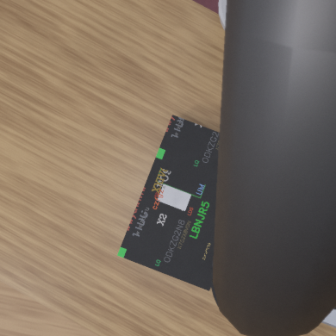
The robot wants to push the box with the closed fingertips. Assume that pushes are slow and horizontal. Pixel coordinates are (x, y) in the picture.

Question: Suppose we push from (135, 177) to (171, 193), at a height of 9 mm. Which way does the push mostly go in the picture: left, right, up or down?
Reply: right

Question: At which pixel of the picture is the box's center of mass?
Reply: (191, 201)

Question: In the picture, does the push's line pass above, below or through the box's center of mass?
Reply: Through it

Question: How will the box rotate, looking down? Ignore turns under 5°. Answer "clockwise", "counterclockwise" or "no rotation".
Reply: no rotation
